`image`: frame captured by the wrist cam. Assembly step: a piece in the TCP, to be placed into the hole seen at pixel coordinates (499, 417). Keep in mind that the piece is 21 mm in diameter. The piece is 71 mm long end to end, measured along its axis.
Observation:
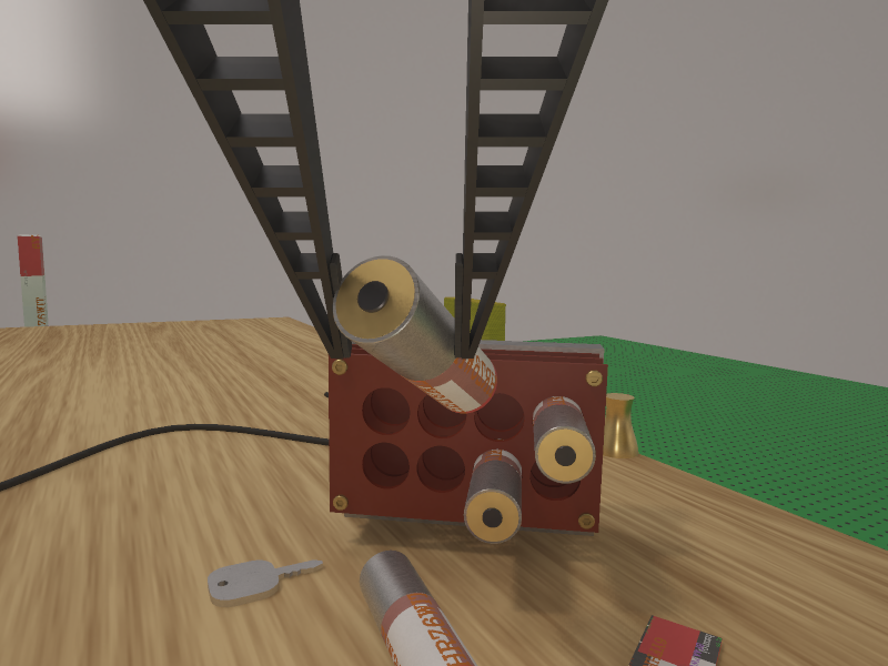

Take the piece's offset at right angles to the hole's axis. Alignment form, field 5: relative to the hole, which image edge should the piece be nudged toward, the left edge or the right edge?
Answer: Right edge
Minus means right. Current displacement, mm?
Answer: 8.8 mm
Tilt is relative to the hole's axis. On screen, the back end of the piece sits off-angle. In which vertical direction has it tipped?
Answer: Up
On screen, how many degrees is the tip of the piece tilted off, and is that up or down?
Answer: 27°, down
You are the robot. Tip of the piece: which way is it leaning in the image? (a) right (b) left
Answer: a
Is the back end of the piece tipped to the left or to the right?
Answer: left
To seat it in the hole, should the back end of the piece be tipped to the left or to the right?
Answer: right
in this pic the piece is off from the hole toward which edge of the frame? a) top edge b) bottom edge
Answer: a
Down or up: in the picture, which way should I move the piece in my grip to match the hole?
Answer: down
